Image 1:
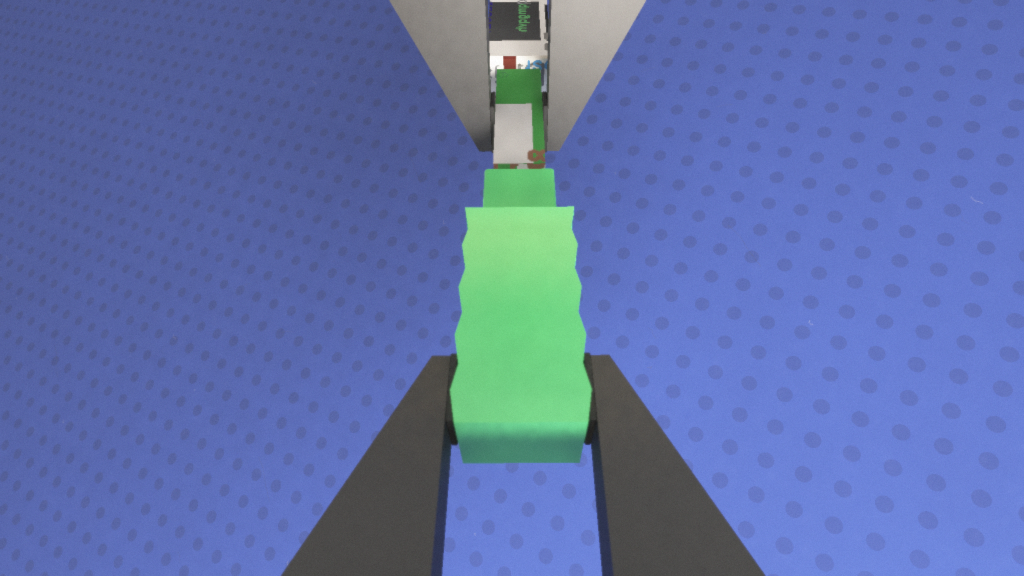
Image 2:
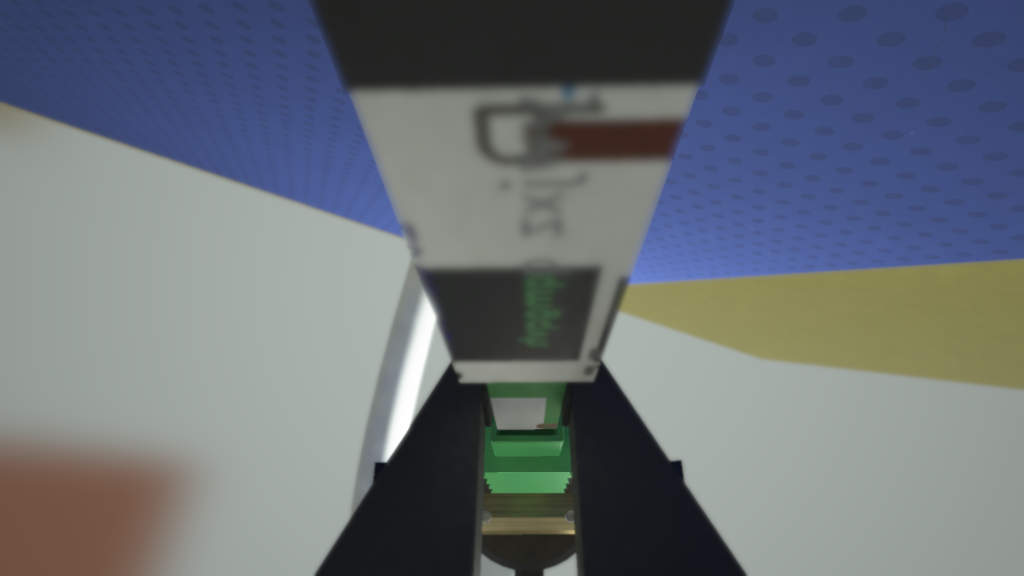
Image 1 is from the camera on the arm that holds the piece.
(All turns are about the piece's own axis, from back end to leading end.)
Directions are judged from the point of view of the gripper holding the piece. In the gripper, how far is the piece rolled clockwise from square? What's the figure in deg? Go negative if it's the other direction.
0

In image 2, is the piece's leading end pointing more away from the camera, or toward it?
toward

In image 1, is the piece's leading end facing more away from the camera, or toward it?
away
